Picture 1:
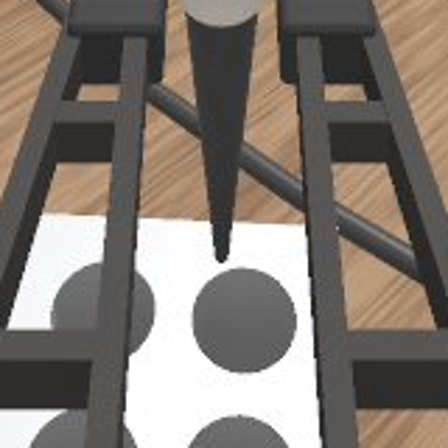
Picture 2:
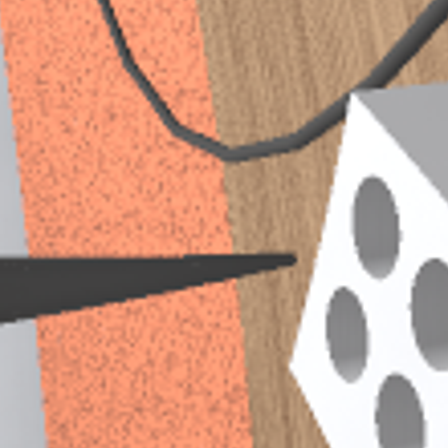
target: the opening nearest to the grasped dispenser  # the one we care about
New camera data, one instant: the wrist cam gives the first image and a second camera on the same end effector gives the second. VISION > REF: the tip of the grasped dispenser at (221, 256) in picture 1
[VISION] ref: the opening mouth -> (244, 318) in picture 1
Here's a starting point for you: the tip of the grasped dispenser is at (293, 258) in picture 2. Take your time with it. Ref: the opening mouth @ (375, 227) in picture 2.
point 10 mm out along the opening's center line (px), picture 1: (244, 271)
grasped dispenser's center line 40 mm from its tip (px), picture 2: (33, 287)
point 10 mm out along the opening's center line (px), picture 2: (317, 236)
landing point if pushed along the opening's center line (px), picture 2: (371, 247)
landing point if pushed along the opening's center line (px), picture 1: (221, 320)
